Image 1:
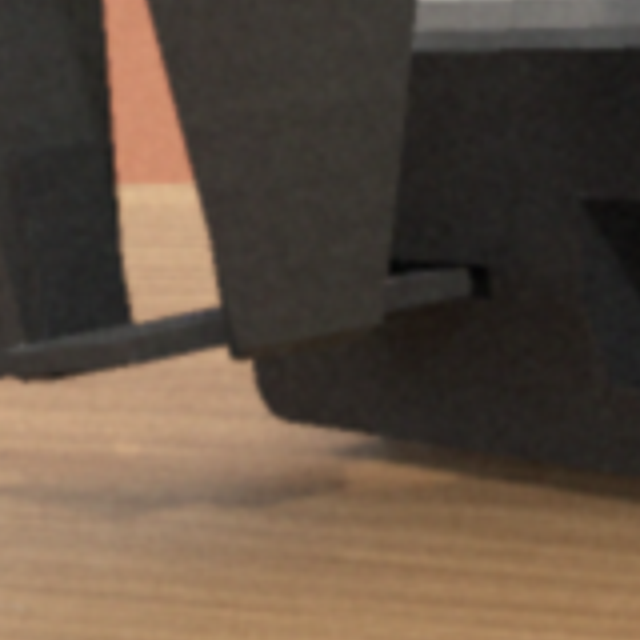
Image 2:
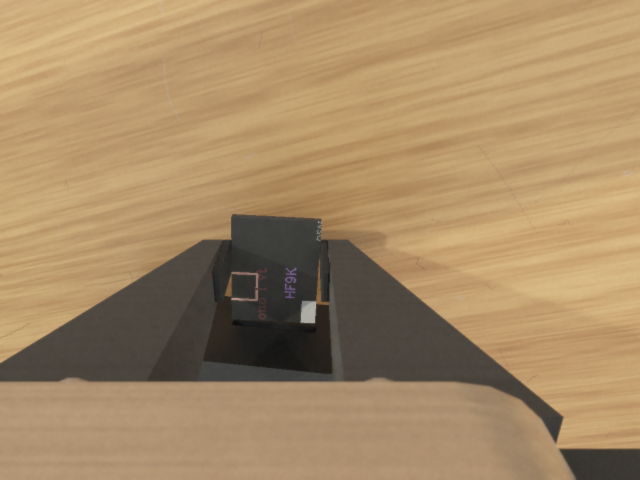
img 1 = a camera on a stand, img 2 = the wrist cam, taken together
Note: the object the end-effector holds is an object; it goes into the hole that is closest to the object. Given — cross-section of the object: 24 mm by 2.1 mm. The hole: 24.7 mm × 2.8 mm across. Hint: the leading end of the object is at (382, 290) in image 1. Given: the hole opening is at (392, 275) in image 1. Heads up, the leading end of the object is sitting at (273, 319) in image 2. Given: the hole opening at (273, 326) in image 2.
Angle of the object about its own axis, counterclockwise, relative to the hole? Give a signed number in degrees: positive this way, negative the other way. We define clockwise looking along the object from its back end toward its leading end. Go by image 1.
7.6

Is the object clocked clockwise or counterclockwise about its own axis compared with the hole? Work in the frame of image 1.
counterclockwise

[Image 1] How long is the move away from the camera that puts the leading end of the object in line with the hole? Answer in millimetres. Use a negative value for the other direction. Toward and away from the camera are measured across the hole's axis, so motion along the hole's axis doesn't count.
0.1

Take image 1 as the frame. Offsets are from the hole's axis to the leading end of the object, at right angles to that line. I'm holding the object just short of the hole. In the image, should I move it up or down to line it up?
up

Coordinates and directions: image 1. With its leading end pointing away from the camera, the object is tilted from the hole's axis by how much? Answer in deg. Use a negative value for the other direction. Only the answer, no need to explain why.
-2.0

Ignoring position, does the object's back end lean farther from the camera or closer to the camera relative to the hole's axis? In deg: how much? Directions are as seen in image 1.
2.0° farther

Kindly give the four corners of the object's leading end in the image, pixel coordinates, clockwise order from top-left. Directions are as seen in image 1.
(299, 288), (468, 266), (472, 292), (304, 312)

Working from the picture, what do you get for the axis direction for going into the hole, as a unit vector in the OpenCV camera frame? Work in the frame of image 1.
[0.81, -0.16, 0.57]

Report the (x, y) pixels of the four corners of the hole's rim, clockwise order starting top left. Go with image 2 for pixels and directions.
(233, 319), (316, 327), (315, 332), (231, 324)

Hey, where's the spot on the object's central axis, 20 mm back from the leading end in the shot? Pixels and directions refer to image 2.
(275, 258)

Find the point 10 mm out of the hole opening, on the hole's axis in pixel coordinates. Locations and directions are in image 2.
(273, 296)

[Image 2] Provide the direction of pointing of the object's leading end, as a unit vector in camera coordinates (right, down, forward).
[-0.06, 0.92, 0.39]

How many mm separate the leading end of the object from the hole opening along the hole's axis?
1.4 mm

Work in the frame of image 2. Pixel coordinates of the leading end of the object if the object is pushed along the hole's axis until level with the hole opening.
(273, 324)

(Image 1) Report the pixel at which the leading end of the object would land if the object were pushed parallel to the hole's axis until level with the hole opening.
(396, 287)

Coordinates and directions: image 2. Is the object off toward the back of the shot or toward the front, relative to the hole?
Toward the back

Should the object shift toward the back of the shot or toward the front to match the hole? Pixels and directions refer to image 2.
Toward the front
